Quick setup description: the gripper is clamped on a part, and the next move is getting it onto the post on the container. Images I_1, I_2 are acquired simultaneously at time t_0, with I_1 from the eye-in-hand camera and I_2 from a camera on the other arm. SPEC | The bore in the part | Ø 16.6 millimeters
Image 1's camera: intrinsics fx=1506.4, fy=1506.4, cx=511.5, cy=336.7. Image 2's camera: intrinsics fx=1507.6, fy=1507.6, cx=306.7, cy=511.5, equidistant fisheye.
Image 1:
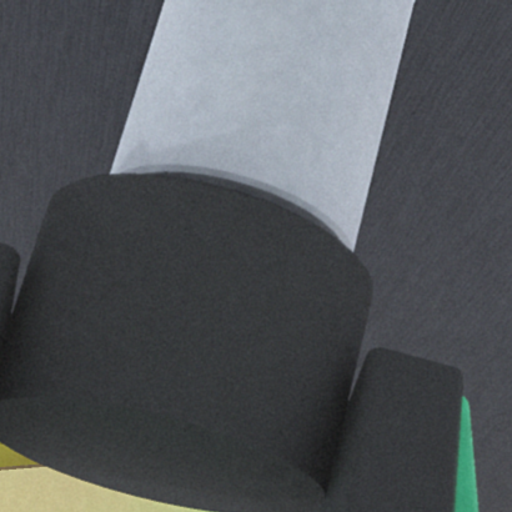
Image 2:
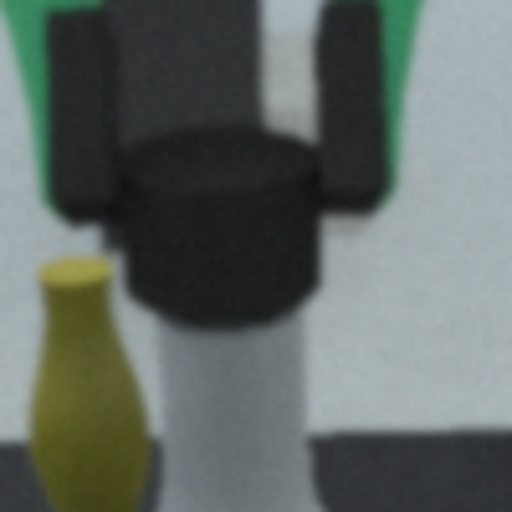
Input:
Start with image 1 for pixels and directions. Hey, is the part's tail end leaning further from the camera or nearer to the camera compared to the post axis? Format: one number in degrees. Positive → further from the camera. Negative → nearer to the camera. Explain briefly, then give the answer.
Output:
Leading end at x=213, y=252
10 mm back along its center line: x=171, y=402
If it were straight, that would be at x=171, y=402
The difference has a component of 0.0 px further from the camera
At about 4.71 px/mm, that's 0.0 / 4.71 = 0.0 mm
Its tail end leans asin(0.0 / 10) = 0° that way
Final answer: 0
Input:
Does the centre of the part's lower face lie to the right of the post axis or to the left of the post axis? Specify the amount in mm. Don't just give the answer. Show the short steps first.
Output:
Leading end at x=213, y=252, post at x=228, y=231
Gap along the axis ≈ 1.9 mm
Pushed straight on, it lands at x=221, y=225
Its miss has a component of 8.7 px to the left
Scale that way ≈ 16.33 px/mm
Offset = 8.7 / 16.33 = 0.5 mm
Final answer: left, 0.5 mm
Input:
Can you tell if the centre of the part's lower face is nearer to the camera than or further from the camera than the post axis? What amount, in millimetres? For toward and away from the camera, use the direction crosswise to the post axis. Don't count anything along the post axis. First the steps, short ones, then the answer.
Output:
Image 1: leading end at x=213, y=252, post at x=228, y=231
Image 2: leading end at x=223, y=283, post at x=229, y=302
Let g be the gap along the axis, d the offset away from image 1's camera, and s the offset to the right in image 1
s ≈ -0.5 mm
In image 1 it looks 1.5 mm out along the axis: 0.92 g + 0.39 d = 1.5
In image 2 it looks 1.9 mm out along the axis: 0.92 g - 0.4 d = 1.9
Solving: g = 1.8 mm, d = -0.5 mm
Final answer: nearer, 0.5 mm
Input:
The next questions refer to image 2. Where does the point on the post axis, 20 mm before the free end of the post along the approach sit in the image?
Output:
x=222, y=115
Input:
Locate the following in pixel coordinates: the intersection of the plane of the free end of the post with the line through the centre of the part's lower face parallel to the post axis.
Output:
x=224, y=300
